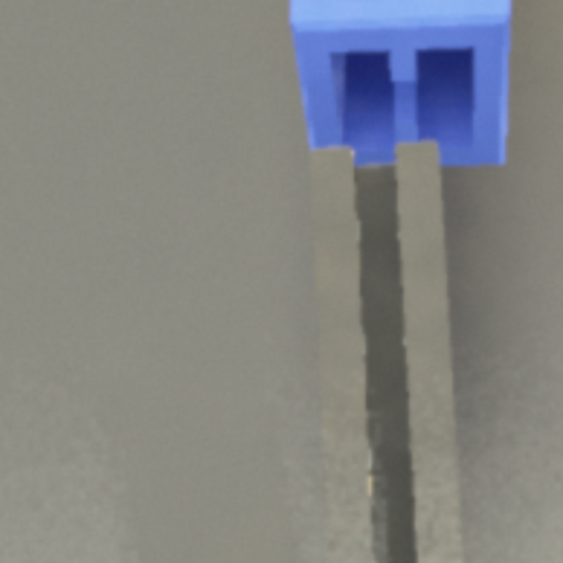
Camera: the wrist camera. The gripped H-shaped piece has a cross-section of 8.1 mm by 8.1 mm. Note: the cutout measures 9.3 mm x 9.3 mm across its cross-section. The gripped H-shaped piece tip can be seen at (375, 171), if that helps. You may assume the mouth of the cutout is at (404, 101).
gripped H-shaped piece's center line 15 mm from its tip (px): (387, 392)
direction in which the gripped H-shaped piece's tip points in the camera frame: [-0.05, -0.99, 0.12]
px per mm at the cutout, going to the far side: 10.8
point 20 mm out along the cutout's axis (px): (401, 358)
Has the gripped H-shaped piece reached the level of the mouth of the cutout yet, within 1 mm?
no
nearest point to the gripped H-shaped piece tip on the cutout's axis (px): (403, 167)
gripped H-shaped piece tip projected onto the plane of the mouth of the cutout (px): (377, 105)
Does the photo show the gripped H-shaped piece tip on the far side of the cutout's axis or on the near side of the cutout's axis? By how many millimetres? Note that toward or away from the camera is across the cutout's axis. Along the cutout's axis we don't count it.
0.4 mm to the far side
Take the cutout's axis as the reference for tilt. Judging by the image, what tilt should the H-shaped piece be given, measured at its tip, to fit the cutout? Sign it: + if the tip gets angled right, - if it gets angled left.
4°
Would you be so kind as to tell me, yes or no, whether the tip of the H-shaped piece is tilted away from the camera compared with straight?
No
